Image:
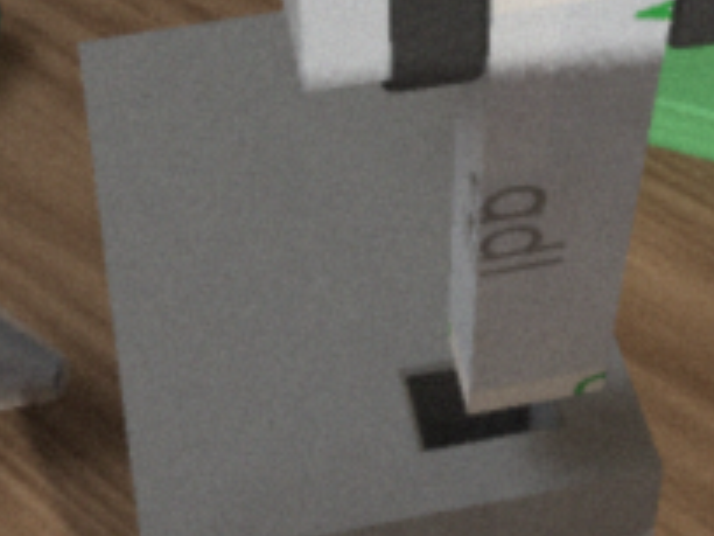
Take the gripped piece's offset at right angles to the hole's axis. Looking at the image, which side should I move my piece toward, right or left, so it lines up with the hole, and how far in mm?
Left, 3 mm
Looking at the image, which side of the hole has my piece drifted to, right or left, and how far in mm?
Right, 3 mm
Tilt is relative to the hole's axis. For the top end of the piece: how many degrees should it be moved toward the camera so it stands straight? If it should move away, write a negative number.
-9°
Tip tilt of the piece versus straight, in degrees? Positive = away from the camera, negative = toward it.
+9°
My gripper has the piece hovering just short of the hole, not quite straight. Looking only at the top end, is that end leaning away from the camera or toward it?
Toward the camera.
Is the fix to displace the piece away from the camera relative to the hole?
Yes
